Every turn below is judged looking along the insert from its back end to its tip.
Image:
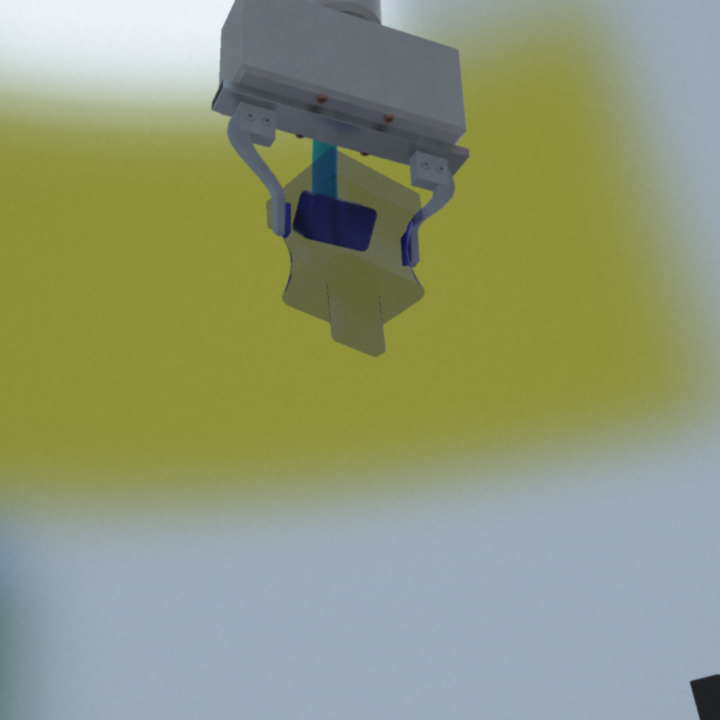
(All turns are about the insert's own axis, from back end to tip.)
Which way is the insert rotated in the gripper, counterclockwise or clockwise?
counterclockwise
